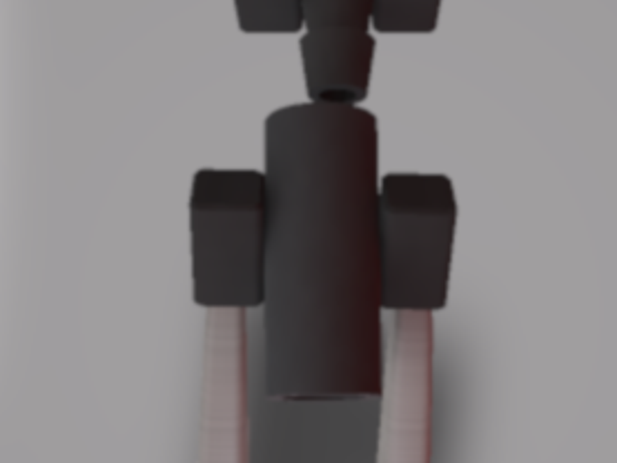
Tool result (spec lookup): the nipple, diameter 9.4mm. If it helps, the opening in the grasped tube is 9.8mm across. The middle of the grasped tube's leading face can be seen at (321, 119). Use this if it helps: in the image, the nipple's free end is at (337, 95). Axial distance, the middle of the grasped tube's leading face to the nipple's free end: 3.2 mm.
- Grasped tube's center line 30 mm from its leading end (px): (323, 369)
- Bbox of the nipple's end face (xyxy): [307, 84, 367, 106]
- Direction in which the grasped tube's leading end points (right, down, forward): [-0.01, -0.99, 0.15]
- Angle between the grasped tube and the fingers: 45.3°
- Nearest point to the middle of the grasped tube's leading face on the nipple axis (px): (337, 120)
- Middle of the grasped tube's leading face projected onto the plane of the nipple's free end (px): (321, 94)
